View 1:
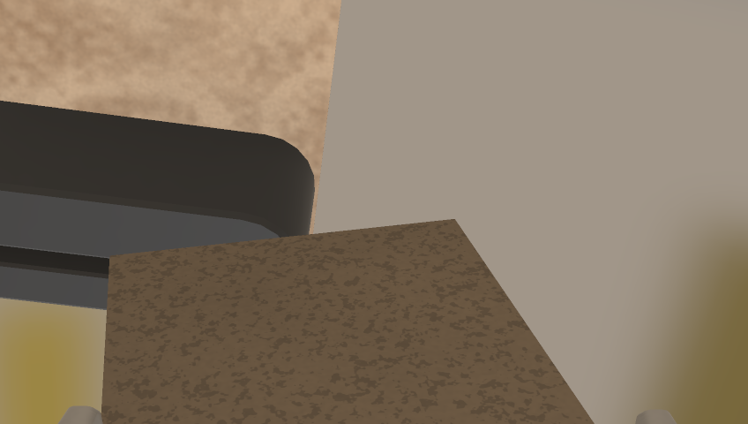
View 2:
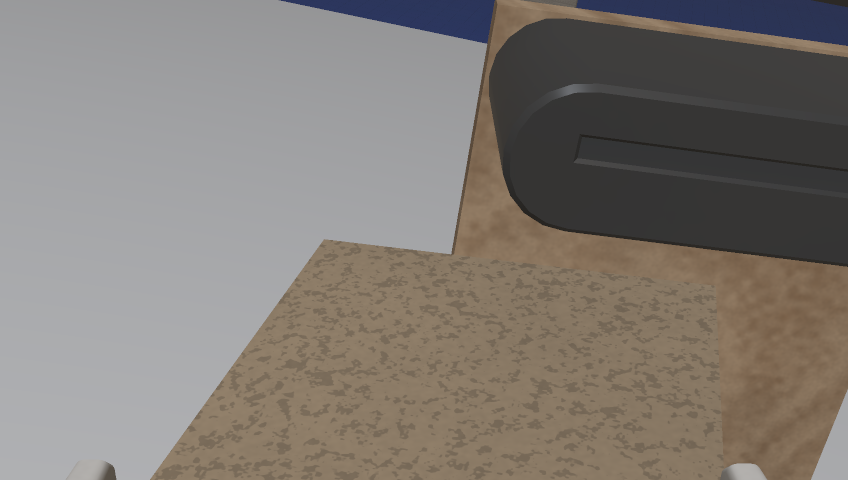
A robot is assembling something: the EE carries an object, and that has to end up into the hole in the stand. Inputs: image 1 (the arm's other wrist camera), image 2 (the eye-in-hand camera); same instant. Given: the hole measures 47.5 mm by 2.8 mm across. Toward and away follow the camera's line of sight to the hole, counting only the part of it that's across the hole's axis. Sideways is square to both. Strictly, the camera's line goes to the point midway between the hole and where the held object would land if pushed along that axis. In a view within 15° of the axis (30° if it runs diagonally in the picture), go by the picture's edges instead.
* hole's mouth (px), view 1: [82, 265]
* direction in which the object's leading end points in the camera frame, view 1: [-0.23, -0.45, 0.86]
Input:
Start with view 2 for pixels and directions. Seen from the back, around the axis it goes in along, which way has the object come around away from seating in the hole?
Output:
Counterclockwise
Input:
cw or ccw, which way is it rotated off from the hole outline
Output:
ccw
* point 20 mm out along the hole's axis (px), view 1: [37, 344]
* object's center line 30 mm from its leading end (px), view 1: [331, 378]
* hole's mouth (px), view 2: [768, 173]
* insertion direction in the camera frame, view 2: [0.00, -0.46, 0.89]
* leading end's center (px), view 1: [289, 243]
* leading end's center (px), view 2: [511, 269]
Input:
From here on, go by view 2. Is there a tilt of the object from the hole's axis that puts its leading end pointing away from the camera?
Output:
yes
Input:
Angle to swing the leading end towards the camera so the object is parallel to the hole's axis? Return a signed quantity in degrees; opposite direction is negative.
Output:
+6
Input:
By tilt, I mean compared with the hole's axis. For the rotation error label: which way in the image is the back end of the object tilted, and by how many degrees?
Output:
Left, 12°
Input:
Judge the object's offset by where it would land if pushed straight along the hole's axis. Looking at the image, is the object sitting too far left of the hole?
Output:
Yes
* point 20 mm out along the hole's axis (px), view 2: [826, 248]
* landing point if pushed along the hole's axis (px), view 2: [506, 235]
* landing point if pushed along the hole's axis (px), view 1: [294, 213]
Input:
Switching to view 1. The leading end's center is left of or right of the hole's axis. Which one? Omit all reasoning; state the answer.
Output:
right
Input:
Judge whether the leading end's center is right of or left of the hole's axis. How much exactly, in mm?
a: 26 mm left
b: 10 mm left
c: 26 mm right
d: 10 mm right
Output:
c
